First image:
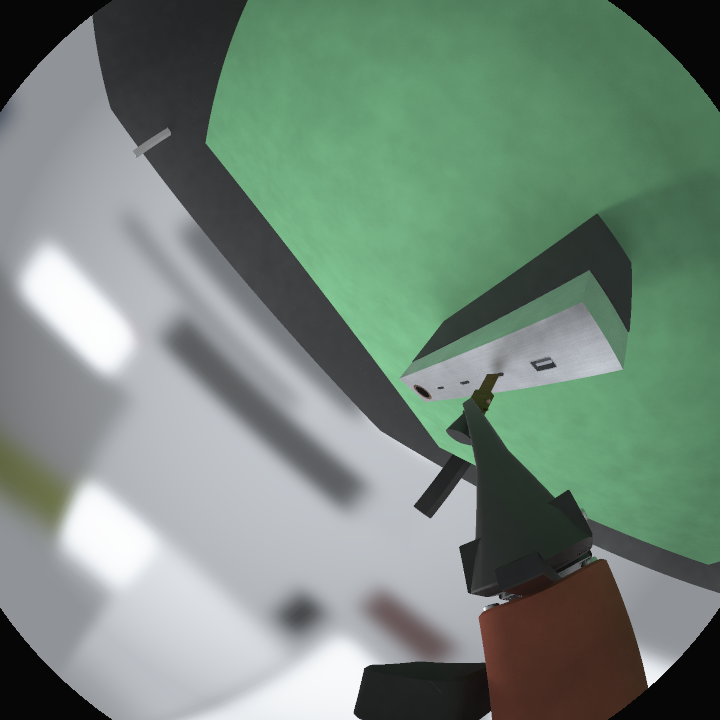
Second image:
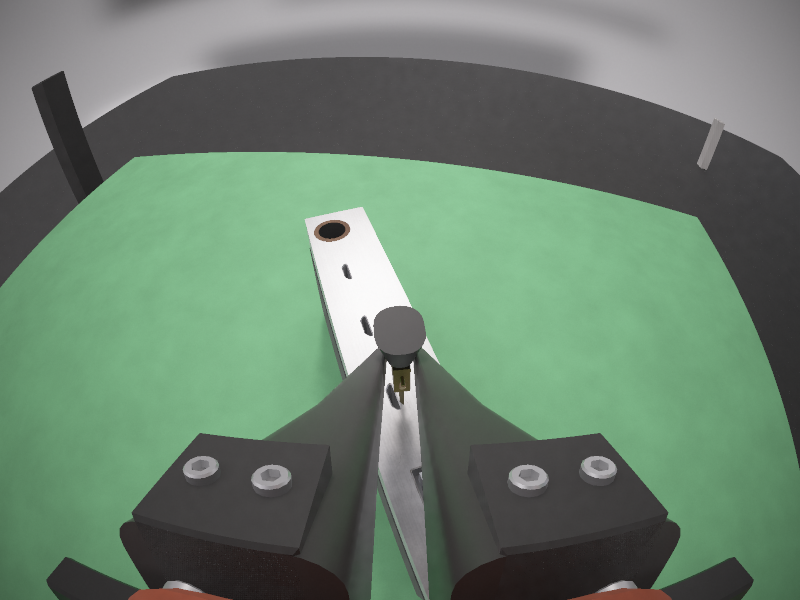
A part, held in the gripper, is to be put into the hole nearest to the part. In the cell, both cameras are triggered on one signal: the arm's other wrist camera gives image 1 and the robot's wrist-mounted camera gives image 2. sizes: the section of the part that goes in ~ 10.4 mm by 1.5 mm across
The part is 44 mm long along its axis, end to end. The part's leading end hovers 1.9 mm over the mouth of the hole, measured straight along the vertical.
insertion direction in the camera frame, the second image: [0.00, 0.68, 0.74]
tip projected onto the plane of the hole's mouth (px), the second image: (400, 395)
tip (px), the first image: (493, 374)
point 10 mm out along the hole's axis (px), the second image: (392, 384)
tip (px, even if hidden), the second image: (400, 393)
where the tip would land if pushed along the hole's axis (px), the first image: (495, 372)
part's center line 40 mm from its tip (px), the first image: (463, 430)
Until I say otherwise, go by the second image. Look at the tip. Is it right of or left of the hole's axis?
right
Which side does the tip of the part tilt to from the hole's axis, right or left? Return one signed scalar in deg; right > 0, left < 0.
1
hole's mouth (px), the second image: (392, 396)
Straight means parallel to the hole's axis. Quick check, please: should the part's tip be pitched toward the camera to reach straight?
Yes
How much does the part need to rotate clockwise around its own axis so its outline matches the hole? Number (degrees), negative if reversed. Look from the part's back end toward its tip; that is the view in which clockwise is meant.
-13
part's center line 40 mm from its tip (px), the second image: (399, 337)
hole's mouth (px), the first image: (497, 375)
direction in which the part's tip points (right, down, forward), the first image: [0.60, -0.73, 0.33]
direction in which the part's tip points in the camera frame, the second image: [0.01, 0.63, 0.78]
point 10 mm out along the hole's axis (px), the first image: (490, 388)
